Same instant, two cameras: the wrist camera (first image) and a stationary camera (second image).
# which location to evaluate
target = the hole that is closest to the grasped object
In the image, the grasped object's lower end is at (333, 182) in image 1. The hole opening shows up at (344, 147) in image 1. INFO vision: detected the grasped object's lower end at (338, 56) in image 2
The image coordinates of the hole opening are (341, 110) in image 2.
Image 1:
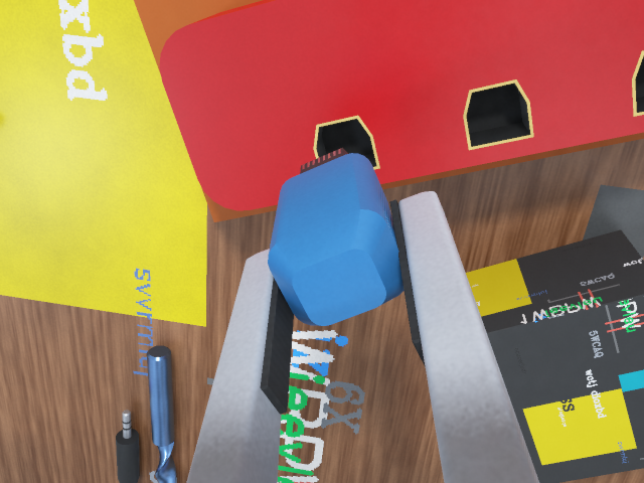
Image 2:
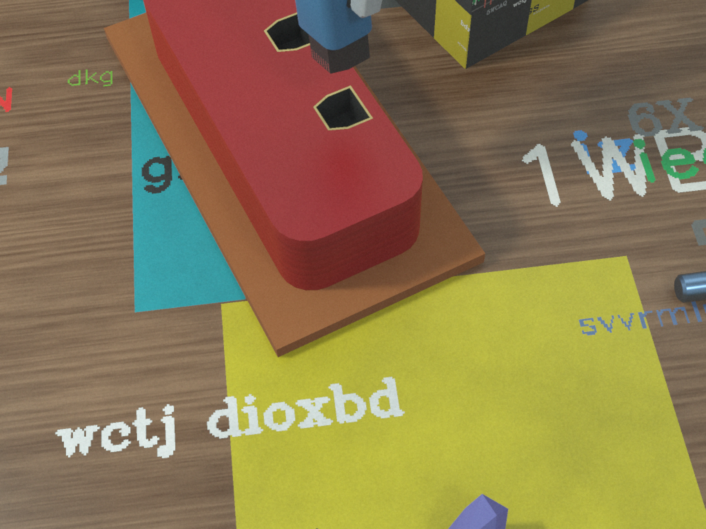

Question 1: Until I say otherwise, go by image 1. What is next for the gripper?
Tilt the grasped object's tail end 6° left and 4° farther from the camera, pivoting on its tip. Roll it 9° clockwise, as seen from its tail end. Then slide it straight in.

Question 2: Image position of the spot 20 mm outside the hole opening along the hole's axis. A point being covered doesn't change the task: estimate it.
(336, 174)

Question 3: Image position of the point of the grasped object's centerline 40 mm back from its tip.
(338, 263)

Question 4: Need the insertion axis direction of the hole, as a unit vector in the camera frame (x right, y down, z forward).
[0.13, -0.44, 0.89]

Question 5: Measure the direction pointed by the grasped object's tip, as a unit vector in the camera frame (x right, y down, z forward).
[0.01, -0.41, 0.91]

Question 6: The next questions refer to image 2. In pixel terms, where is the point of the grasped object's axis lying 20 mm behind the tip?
(332, 3)

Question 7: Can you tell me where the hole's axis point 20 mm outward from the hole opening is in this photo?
(339, 68)

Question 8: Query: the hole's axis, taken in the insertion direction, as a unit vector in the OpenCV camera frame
[0.02, 0.53, 0.85]

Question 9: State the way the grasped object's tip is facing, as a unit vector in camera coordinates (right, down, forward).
[0.08, 0.62, 0.78]

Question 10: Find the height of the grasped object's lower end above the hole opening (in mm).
25 mm

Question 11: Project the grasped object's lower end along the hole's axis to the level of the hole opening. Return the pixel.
(341, 110)

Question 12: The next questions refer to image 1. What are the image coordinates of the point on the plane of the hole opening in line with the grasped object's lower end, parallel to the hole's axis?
(344, 147)

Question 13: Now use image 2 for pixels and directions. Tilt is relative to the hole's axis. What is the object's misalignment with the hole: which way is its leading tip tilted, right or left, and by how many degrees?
Right, 3 degrees

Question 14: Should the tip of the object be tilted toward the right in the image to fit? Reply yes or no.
no

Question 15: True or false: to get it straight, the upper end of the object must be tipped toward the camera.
True
